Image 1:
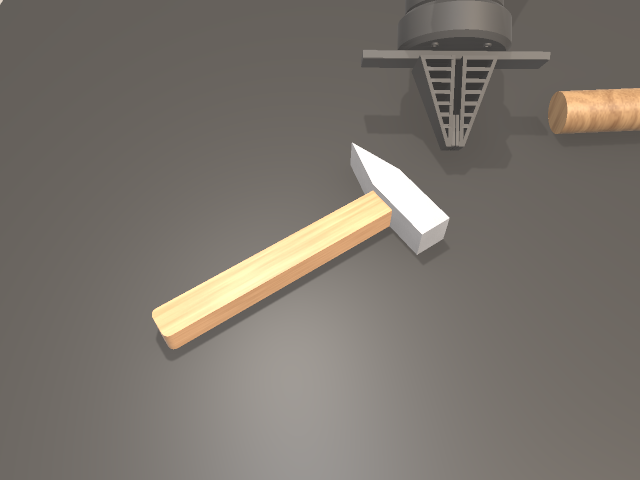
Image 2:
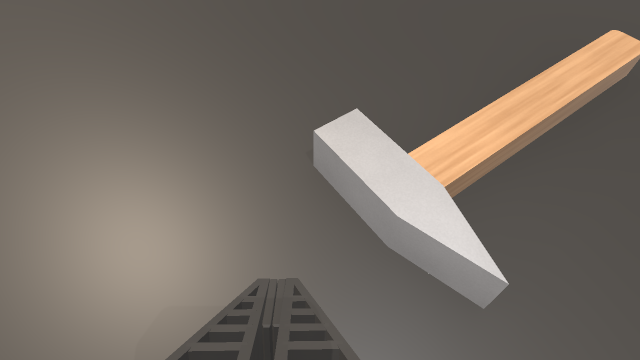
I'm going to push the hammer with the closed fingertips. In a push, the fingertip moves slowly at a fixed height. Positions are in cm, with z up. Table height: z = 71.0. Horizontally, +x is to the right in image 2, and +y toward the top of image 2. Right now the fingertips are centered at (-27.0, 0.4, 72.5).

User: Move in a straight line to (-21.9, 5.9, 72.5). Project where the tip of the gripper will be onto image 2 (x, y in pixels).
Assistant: (419, 165)

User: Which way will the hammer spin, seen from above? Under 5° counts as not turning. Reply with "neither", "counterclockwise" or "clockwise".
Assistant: neither
